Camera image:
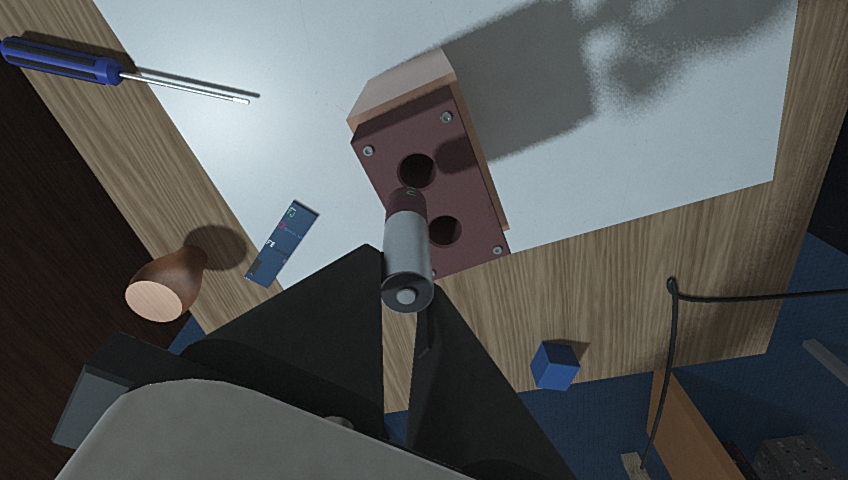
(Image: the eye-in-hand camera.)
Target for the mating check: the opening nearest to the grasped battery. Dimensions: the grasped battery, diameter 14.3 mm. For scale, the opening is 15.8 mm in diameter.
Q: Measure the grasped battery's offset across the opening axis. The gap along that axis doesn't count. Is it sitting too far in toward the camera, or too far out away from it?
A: Too far out away from it

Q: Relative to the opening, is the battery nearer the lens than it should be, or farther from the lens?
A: Farther

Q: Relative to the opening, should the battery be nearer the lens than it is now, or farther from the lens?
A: Nearer

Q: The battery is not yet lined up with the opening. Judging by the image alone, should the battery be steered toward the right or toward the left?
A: Toward the right

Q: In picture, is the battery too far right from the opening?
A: No

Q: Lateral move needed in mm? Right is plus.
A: 4 mm
